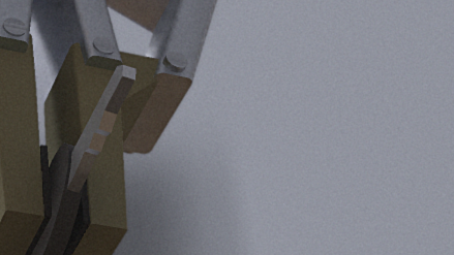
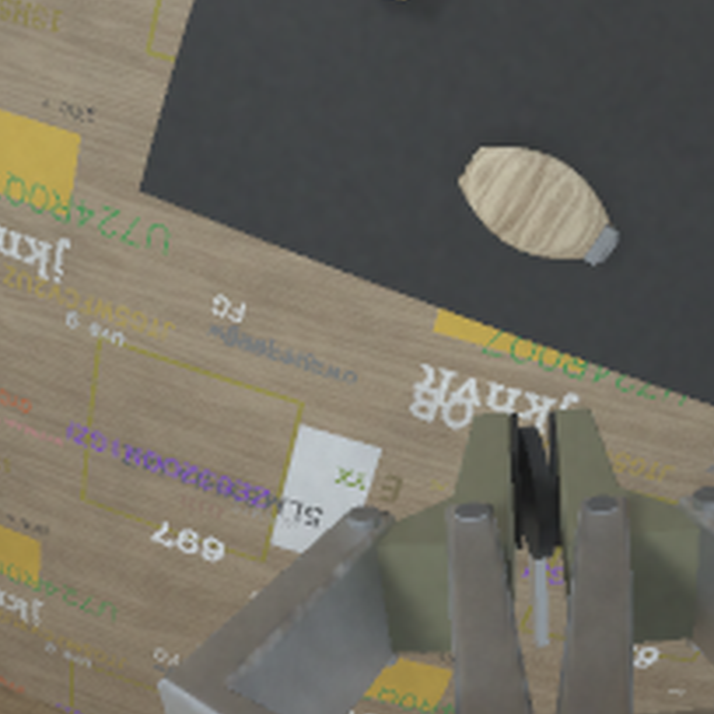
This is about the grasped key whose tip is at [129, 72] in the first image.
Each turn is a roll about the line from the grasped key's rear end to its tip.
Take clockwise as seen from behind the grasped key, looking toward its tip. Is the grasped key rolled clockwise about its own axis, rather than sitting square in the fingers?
no
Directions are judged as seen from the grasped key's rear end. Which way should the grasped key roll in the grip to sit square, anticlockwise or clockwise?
clockwise
